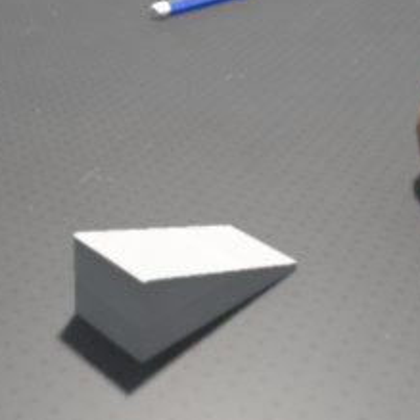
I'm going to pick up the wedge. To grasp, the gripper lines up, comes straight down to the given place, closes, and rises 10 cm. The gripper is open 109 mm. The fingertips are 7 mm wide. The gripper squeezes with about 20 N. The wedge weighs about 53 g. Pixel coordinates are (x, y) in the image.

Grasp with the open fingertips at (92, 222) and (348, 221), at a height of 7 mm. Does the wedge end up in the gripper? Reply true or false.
false
